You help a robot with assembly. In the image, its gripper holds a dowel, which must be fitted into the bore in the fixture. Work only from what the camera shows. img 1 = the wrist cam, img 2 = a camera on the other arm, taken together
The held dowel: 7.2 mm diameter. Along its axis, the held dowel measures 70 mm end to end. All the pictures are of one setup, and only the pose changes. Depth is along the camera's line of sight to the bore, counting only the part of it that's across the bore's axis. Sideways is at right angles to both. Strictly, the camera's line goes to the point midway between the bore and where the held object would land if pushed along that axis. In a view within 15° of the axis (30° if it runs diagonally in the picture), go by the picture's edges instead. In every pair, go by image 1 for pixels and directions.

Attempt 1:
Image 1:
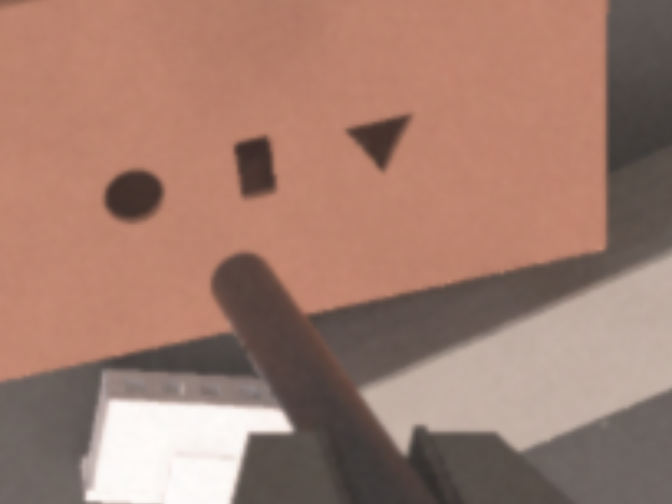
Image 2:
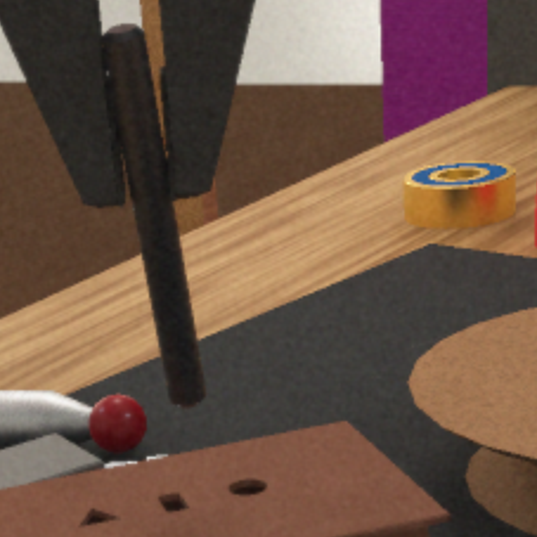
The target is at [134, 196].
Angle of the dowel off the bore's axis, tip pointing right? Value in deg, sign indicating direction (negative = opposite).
-7
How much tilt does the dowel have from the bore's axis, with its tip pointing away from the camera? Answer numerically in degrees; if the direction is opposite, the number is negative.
7
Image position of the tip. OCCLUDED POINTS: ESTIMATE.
[238, 277]
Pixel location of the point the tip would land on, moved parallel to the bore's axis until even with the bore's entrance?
[213, 197]

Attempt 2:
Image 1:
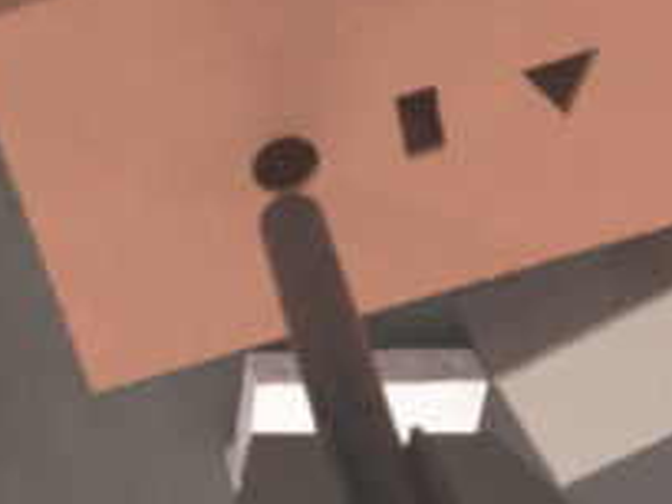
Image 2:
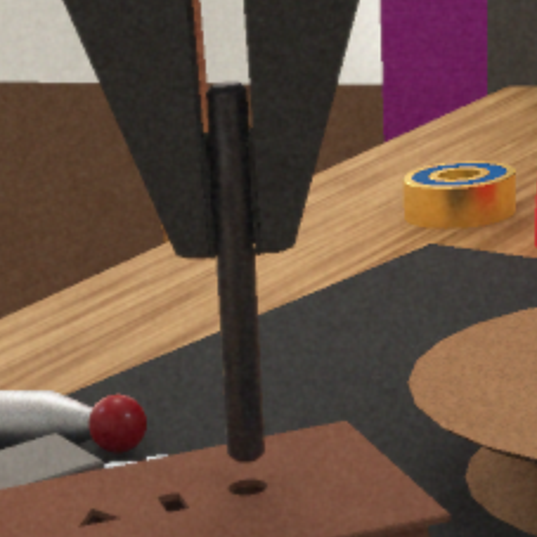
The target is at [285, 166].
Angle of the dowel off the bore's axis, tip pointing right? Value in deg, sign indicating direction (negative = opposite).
2
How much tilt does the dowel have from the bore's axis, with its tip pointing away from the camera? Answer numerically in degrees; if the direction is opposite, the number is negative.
-1
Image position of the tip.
[289, 215]
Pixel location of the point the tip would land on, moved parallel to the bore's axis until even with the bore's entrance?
[281, 194]

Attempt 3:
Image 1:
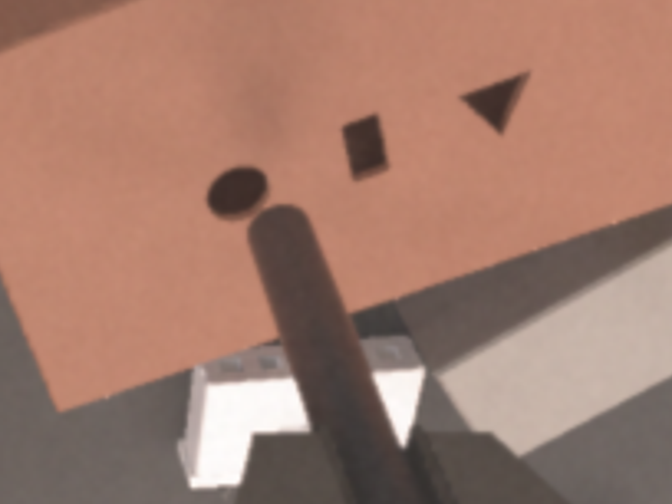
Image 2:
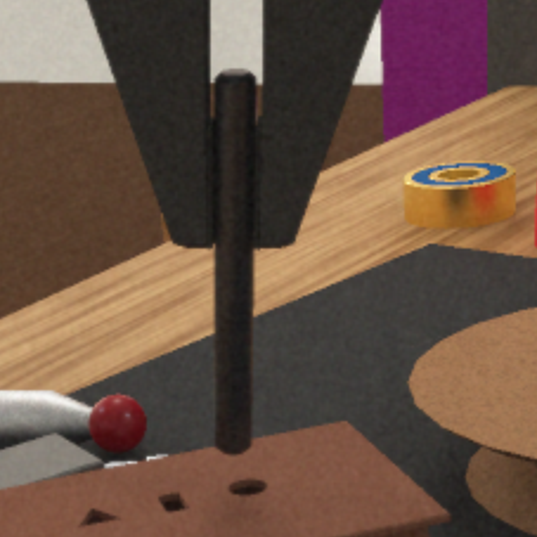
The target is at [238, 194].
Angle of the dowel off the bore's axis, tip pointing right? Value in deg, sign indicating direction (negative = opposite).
3
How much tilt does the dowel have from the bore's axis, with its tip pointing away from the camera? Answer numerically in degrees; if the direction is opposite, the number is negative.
5
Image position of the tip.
[277, 227]
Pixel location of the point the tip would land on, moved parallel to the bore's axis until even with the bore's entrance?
[257, 187]

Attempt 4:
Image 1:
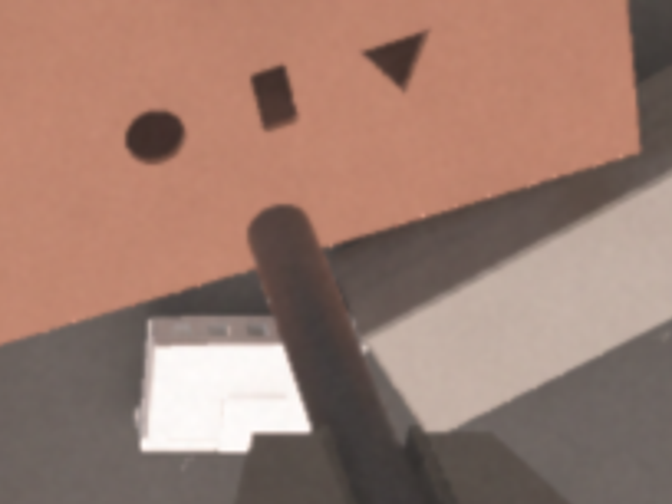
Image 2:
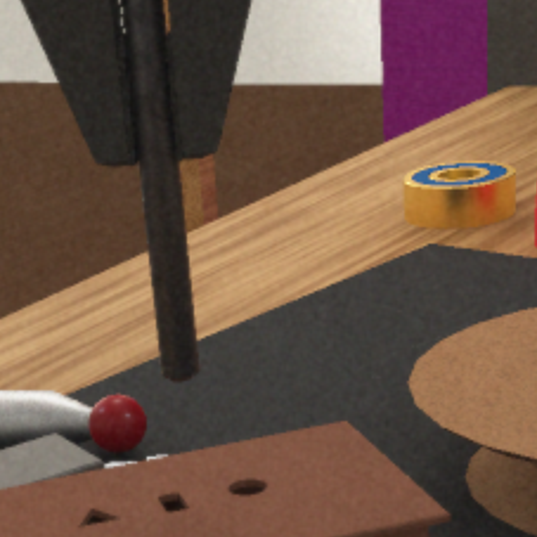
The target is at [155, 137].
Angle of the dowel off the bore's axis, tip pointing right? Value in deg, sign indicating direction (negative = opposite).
0
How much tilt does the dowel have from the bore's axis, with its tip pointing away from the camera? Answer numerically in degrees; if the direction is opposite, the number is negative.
0
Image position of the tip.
[277, 227]
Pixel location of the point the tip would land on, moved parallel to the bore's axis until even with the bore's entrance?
[241, 129]
